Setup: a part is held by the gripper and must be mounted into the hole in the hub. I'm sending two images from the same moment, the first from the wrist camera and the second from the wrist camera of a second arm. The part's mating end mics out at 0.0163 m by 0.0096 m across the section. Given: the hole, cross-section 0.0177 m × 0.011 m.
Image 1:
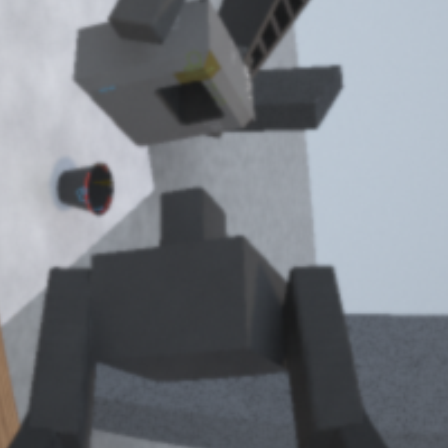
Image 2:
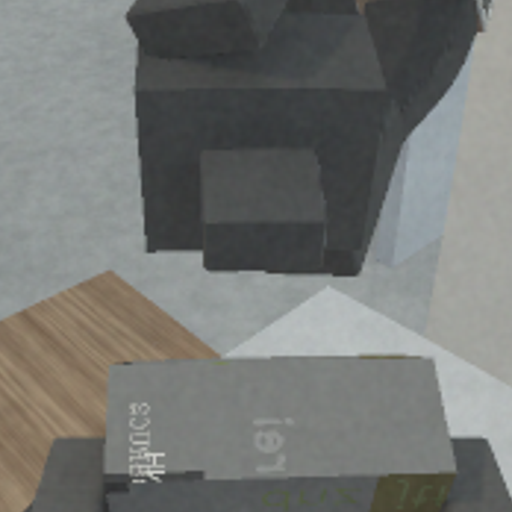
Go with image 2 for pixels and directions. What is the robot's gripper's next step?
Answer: It's lined up and straight, so push it straight in.
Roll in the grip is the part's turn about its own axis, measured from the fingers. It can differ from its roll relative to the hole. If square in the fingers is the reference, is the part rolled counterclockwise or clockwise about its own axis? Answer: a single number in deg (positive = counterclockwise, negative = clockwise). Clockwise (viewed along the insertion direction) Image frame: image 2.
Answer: 22
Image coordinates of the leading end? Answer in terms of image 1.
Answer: (194, 202)
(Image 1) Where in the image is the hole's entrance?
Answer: (190, 104)
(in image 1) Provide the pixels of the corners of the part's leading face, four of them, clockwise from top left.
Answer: (160, 192), (201, 186), (225, 211), (187, 217)
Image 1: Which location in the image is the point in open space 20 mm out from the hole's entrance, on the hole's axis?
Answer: (191, 181)
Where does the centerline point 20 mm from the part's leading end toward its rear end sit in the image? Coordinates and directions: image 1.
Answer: (195, 290)
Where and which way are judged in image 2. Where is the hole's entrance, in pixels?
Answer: (276, 400)
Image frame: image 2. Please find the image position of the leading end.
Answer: (264, 247)
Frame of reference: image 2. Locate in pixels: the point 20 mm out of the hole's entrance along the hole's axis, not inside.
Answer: (265, 277)
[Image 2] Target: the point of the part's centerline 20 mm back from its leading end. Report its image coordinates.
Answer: (256, 155)
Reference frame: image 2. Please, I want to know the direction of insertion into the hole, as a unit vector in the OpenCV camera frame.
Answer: [0.05, 0.86, -0.51]
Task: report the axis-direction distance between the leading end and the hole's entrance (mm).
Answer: 25
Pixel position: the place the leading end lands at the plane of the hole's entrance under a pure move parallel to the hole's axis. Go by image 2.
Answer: (278, 397)
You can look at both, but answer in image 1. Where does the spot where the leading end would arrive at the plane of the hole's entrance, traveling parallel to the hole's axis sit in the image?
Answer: (192, 103)
